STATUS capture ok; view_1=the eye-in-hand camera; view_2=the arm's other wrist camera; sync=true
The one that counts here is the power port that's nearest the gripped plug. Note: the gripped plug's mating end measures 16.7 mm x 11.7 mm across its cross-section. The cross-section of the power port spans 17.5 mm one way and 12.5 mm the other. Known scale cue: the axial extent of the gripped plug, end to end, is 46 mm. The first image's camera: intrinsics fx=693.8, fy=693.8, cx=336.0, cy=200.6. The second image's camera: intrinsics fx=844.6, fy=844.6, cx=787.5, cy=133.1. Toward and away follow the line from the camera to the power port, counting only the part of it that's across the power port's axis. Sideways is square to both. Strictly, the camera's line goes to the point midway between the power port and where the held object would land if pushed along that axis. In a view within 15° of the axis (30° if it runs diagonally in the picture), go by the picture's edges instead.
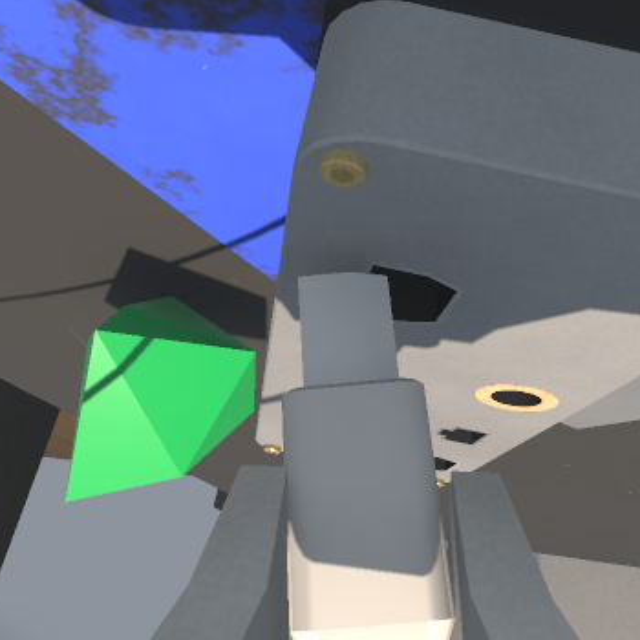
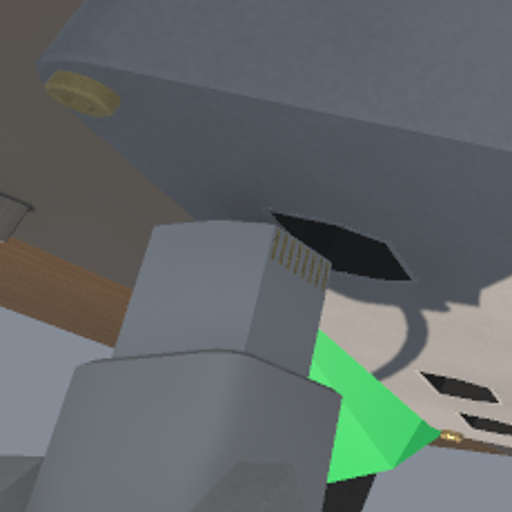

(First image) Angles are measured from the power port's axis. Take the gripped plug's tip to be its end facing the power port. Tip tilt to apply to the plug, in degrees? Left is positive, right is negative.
-14°

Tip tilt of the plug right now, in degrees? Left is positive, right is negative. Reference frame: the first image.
+14°

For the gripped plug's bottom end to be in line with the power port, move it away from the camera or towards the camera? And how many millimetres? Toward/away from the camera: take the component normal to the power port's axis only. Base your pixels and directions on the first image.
away, 3.8 mm

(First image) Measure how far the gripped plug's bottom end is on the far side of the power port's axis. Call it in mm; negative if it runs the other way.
-3.8

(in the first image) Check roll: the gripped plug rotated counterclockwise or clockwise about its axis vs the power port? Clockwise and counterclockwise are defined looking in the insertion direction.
counterclockwise

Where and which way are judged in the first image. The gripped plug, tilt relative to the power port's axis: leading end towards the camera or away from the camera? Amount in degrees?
towards, 2°
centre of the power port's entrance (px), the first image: (404, 298)
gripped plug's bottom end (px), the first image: (345, 294)
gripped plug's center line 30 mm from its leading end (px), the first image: (365, 529)
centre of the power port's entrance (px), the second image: (348, 252)
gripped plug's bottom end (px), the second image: (255, 247)
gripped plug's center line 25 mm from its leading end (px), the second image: (196, 478)
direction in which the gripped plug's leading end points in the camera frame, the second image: [-0.07, -0.87, 0.50]
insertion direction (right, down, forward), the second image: [0.16, -0.84, 0.52]
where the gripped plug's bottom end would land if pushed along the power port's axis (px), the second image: (266, 227)
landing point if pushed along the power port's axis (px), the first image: (348, 278)

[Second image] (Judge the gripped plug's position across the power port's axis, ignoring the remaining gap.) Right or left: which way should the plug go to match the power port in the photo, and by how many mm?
Right, 9.1 mm

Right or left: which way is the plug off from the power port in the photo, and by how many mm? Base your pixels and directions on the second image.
Left, 9.1 mm
